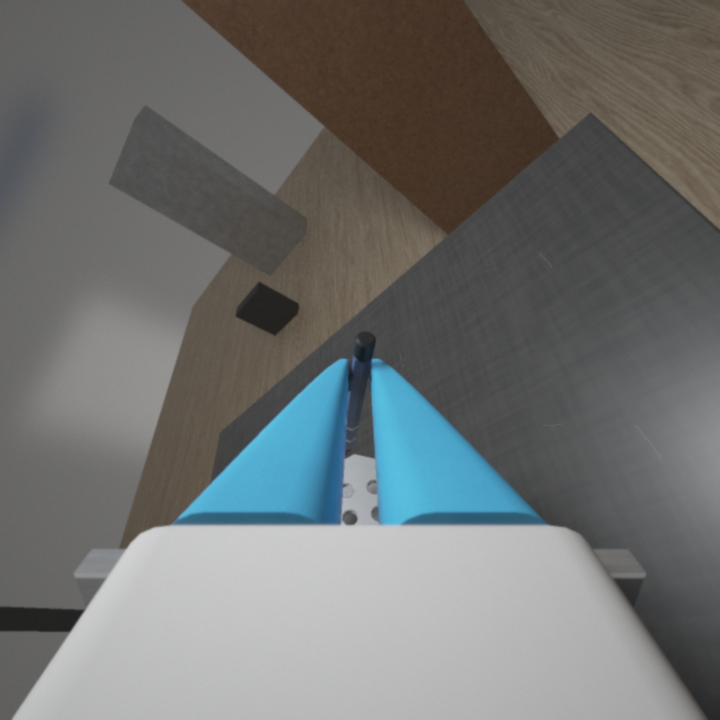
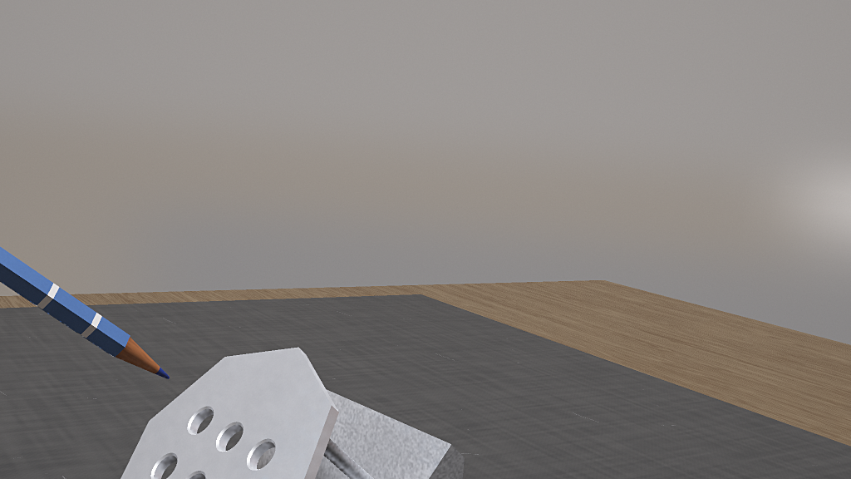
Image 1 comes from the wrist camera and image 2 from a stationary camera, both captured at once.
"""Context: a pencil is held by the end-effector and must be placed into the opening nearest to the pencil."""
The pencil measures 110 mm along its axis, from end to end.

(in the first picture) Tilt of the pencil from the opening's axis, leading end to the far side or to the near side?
Far side
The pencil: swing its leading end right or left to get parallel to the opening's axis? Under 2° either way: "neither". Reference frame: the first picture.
Right
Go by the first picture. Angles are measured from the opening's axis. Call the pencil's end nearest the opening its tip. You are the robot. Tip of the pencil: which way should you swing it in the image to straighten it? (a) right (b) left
a
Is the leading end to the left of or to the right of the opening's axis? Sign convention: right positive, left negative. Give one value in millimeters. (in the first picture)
0
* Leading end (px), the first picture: (345, 455)
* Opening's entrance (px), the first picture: (346, 490)
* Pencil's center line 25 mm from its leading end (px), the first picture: (348, 437)
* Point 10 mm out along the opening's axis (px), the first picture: (346, 483)
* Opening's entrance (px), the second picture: (261, 454)
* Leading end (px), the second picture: (168, 378)
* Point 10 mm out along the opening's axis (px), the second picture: (240, 437)
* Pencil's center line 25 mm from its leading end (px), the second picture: (97, 329)
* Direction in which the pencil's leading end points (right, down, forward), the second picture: [0.64, 0.59, 0.49]
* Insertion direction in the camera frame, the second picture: [0.51, 0.63, 0.58]
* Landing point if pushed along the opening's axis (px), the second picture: (261, 455)
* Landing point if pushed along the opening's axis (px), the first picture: (347, 489)
